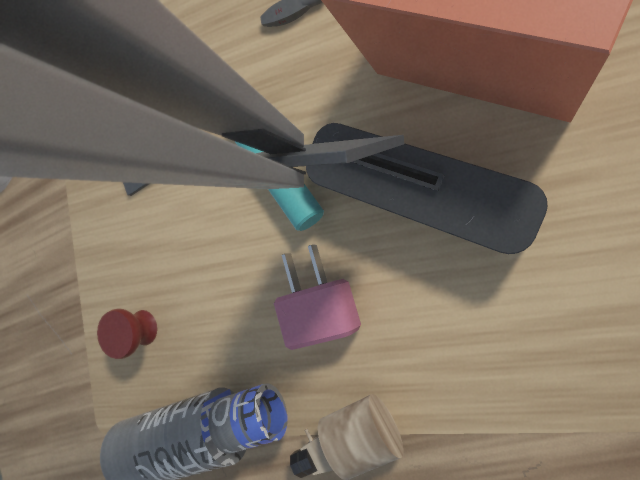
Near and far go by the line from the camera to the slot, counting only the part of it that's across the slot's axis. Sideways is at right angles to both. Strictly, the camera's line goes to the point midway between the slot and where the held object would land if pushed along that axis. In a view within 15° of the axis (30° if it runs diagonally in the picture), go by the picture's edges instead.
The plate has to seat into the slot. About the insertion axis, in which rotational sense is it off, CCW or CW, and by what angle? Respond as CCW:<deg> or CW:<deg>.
CCW:21
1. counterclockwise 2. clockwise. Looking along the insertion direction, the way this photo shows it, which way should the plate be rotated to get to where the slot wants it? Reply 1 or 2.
2
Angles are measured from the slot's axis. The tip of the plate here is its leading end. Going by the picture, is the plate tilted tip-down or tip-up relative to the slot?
tip-up
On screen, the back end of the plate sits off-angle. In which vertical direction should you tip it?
Up
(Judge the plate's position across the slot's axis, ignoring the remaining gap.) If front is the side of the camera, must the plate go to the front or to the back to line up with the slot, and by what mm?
To the front, 8.2 mm.
